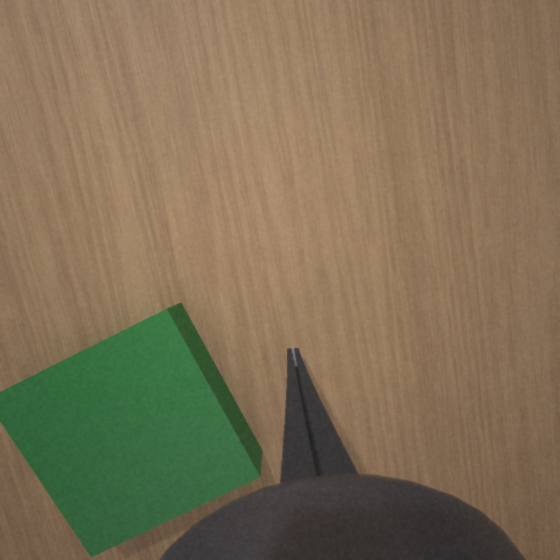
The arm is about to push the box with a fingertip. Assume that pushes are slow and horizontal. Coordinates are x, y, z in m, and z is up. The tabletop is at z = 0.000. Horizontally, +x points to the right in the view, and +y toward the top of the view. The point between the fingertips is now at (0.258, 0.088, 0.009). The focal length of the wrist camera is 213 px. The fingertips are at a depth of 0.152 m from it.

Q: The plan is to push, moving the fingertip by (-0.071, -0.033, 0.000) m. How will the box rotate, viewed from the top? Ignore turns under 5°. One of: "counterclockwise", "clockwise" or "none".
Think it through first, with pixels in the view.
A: The push goes from (292, 352) to (193, 397).
In the view, it goes mostly left.
The center of mass is at (137, 427).
The push's line passes through the center of mass.
Pushing left, through the center of mass, slides it with almost no turn.
Answer: none

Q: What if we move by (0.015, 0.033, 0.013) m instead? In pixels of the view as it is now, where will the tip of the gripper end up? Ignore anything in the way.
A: (317, 310)

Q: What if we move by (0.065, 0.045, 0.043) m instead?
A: (429, 300)

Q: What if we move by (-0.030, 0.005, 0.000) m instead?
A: (250, 345)
